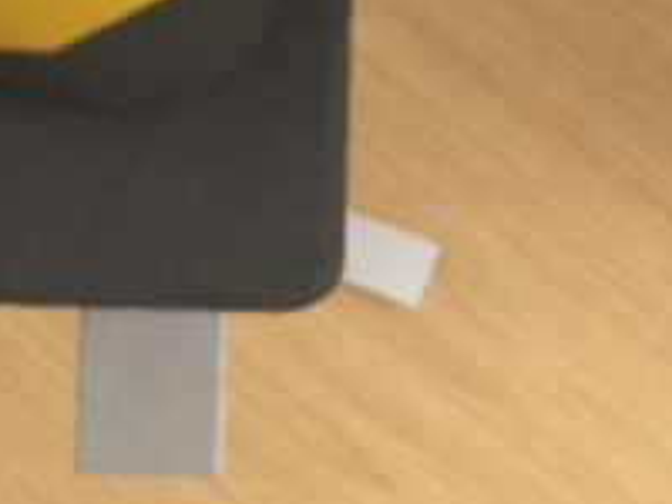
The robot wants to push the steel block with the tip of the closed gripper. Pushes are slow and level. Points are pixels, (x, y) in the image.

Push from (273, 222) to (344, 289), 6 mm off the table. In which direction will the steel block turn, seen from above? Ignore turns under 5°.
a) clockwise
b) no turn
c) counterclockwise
c
